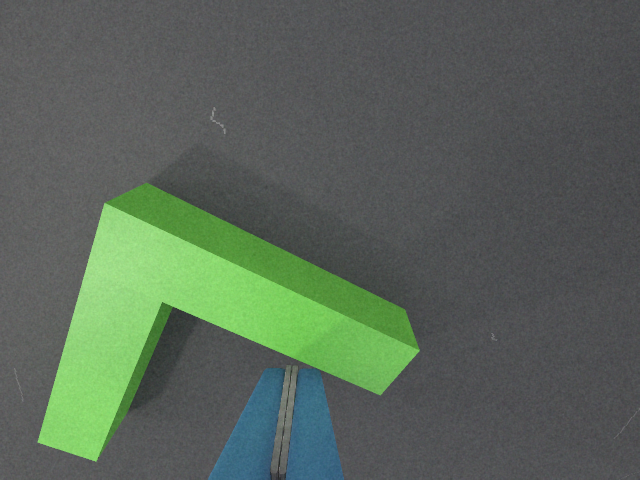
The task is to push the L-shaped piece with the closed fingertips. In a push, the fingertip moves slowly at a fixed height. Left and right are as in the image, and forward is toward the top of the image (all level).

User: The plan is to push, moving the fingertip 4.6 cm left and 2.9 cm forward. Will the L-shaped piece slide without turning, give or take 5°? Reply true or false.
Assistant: true

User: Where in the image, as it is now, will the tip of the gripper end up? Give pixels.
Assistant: [113, 300]

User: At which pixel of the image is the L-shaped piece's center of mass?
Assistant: [189, 324]

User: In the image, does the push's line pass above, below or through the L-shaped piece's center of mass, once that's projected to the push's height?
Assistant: Through it

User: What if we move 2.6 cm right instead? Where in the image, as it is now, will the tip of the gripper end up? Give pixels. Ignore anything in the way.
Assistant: [383, 386]
